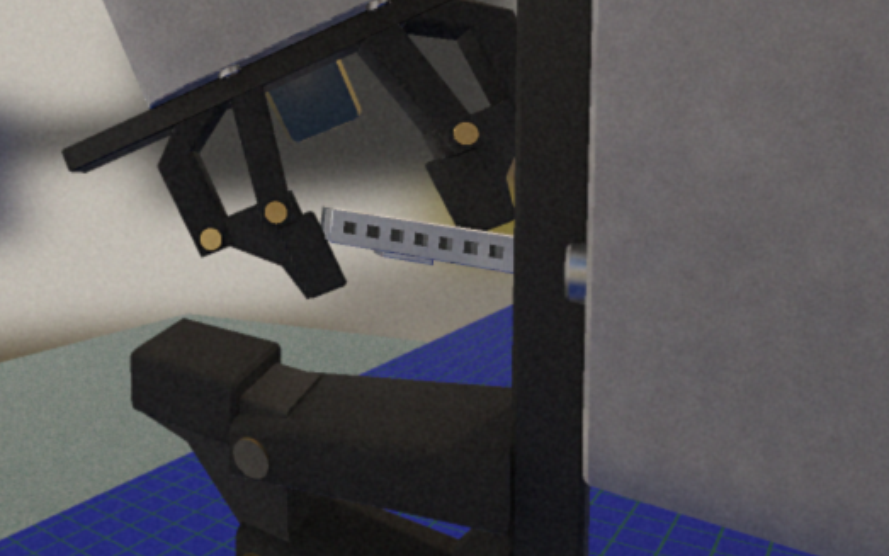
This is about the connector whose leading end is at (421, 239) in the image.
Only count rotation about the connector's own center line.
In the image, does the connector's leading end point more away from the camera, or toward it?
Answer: toward
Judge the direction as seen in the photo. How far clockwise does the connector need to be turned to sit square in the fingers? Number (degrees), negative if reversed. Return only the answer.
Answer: -31.7
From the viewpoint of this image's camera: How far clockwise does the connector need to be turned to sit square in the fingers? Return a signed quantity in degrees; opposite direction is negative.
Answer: -31.7
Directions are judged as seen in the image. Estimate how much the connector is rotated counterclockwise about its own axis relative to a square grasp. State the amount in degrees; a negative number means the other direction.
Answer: -31.7
